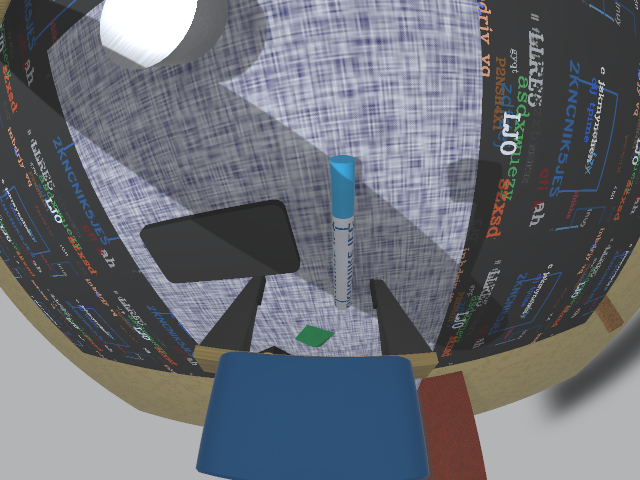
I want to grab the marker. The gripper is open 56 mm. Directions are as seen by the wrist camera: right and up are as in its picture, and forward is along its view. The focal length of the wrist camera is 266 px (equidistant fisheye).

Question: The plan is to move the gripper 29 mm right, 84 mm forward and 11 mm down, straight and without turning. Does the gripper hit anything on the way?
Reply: No

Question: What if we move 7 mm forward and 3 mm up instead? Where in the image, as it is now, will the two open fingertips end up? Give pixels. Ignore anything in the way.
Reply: (268, 272) and (367, 274)

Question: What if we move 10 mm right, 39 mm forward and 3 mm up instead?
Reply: (291, 265) and (373, 267)

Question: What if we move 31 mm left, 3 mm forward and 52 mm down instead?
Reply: (221, 358) and (312, 366)

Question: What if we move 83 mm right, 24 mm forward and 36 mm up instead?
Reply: (404, 216) and (476, 221)

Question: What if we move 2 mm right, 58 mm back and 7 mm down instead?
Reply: (238, 324) and (407, 328)

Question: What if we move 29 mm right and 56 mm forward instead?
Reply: (319, 267) and (393, 269)

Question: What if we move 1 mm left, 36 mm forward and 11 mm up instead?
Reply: (275, 254) and (358, 257)
